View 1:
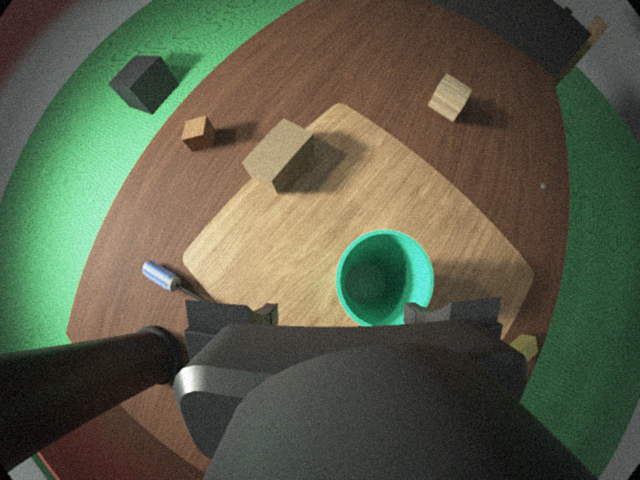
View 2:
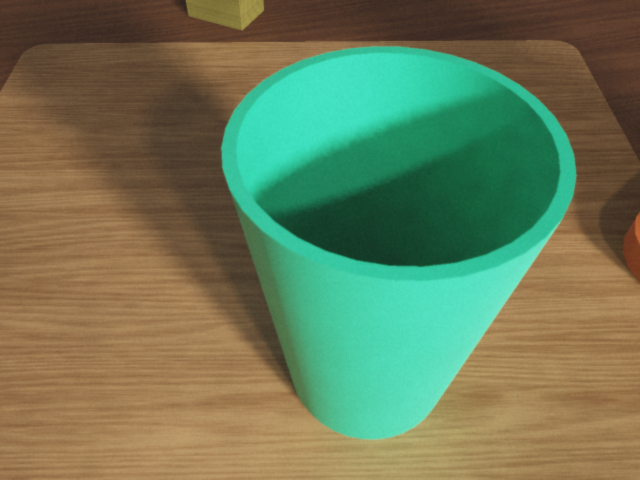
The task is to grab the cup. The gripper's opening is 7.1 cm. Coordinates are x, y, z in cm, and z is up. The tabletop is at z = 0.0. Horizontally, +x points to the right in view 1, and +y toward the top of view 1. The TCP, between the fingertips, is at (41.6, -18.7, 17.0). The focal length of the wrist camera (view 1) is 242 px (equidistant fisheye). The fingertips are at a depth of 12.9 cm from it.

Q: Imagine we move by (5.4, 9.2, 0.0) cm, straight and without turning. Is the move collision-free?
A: Yes
